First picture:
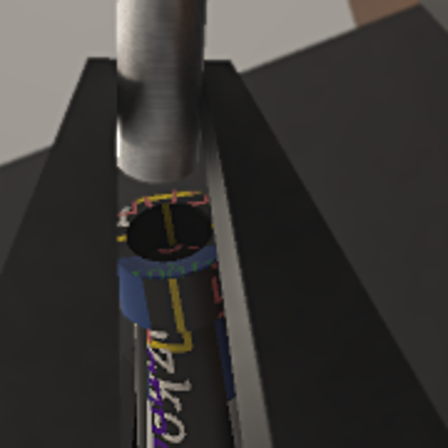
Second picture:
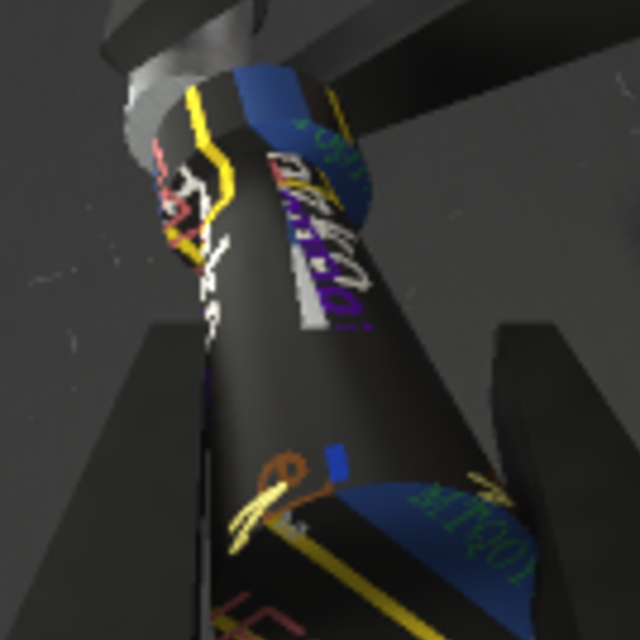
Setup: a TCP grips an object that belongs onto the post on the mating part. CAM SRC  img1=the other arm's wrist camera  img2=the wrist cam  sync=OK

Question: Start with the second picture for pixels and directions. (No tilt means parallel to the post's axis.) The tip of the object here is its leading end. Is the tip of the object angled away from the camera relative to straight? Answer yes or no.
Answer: no

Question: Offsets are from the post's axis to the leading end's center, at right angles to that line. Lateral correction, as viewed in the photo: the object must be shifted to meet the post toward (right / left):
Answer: Left

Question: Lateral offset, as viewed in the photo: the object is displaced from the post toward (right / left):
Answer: Right

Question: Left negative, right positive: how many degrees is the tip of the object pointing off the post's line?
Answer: -10°

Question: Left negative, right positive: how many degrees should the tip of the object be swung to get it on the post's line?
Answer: 10°

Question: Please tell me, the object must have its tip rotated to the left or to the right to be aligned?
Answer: To the right.

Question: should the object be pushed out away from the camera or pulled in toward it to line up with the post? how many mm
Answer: pushed out away from the camera, 4 mm
